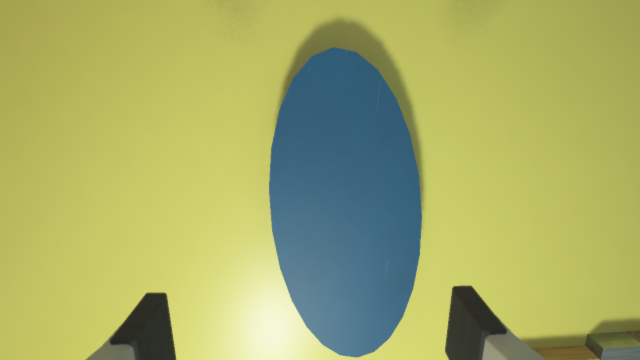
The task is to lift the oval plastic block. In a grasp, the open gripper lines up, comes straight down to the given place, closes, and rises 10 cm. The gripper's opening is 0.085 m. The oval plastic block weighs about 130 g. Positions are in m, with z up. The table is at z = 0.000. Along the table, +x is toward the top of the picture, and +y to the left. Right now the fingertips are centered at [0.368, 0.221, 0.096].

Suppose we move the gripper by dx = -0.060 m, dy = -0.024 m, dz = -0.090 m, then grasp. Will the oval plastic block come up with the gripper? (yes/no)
yes

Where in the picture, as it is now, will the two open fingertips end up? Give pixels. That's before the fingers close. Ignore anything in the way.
[280, 306] and [418, 302]
